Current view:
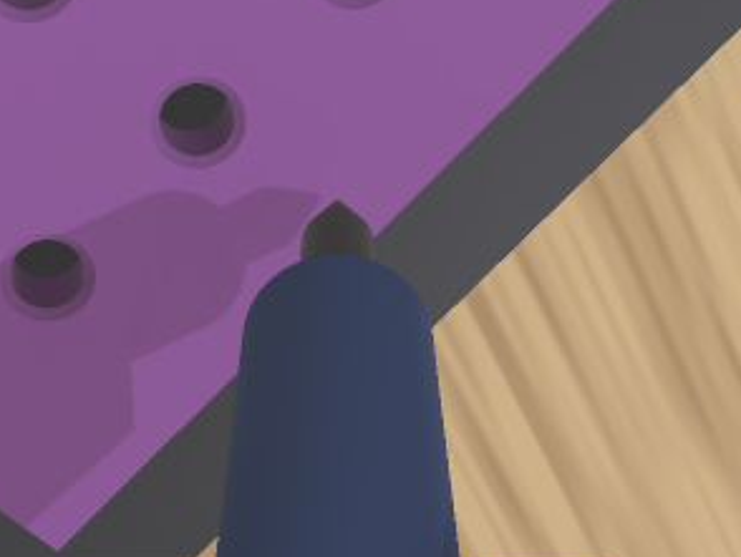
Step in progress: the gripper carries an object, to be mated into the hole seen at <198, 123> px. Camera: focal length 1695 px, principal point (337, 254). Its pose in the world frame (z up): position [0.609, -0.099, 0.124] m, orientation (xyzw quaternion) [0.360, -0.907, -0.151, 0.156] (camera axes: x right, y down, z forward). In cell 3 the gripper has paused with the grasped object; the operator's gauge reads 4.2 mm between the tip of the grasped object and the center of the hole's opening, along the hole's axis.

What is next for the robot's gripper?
Tilt the object's back end 9 degrees right and 4 degrees away from the camera, pivoting on its tip. Move the object 8 mm left and 10 mm toward the camera. Then guide it straight in.
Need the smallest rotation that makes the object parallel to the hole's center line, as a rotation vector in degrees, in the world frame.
[7, -7, 0]
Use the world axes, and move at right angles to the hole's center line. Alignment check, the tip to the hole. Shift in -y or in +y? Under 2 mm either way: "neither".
+y
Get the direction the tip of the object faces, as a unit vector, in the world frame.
[-0.13, -0.12, -0.98]
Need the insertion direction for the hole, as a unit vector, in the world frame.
[0.00, 0.00, -1.00]
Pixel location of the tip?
(337, 204)
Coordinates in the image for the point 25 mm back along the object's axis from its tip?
(337, 330)
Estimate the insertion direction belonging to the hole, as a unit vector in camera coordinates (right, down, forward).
[-0.18, -0.39, 0.91]
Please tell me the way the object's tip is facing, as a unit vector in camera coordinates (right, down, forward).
[0.00, -0.38, 0.92]
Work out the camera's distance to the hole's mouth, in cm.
14.4 cm
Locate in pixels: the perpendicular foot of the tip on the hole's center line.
(203, 139)
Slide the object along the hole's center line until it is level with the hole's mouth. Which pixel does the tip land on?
(329, 187)
